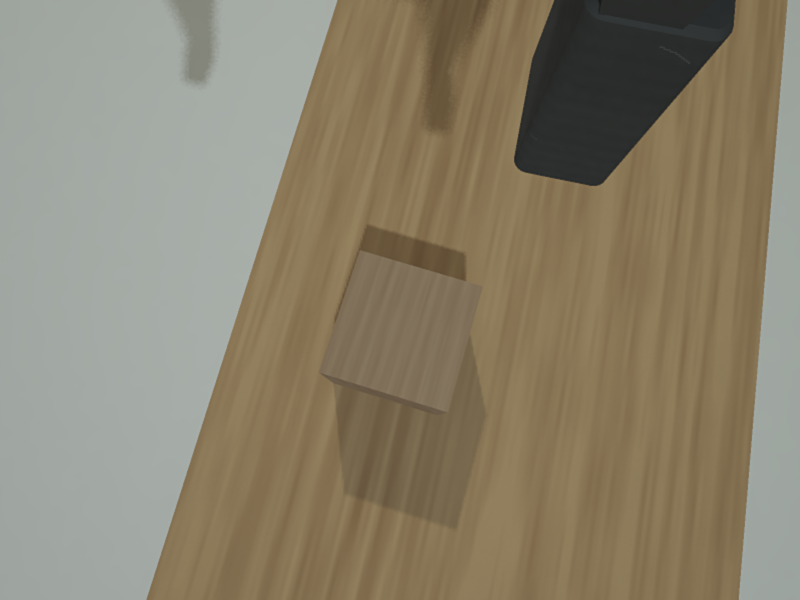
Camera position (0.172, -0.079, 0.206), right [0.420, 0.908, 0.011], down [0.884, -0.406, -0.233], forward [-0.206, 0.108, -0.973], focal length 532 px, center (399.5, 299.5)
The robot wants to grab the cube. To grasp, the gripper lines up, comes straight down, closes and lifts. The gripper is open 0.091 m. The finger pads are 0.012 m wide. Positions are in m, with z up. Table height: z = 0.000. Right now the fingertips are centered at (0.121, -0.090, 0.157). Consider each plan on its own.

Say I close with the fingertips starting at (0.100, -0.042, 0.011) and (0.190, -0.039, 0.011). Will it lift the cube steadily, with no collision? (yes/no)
no

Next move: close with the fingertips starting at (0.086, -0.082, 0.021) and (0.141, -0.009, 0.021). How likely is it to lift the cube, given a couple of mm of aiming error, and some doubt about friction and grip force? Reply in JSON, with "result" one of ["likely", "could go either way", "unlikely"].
{"result": "unlikely"}

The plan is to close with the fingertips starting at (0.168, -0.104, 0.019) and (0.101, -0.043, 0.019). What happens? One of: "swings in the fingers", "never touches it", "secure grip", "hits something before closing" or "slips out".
secure grip

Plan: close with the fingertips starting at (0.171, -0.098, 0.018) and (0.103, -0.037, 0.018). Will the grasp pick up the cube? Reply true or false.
true

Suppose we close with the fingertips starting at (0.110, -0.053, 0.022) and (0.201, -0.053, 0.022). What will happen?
It slips out as the fingers close.

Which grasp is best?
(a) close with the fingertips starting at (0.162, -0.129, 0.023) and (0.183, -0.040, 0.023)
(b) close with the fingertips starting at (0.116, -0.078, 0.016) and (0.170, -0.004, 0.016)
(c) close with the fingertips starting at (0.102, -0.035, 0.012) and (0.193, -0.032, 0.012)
(b)

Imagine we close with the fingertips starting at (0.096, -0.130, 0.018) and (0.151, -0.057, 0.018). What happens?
A finger hits the cube on the way in.
